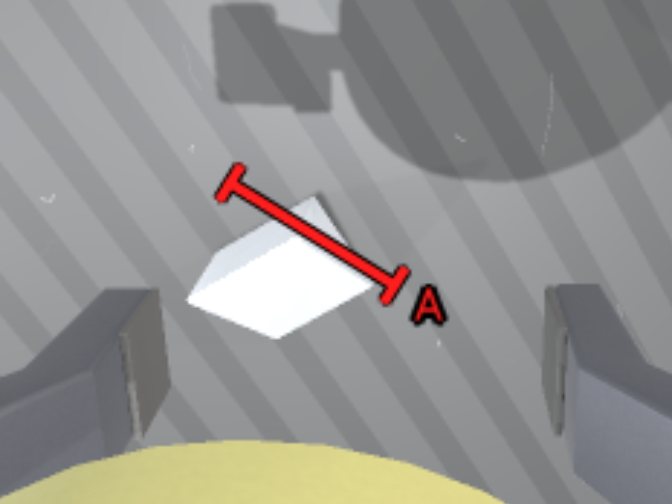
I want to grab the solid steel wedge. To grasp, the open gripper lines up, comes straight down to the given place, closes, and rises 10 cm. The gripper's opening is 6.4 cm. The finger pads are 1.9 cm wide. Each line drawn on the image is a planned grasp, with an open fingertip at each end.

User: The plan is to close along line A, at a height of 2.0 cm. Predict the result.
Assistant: It swings in the fingers, since they grip too far from its center of mass.
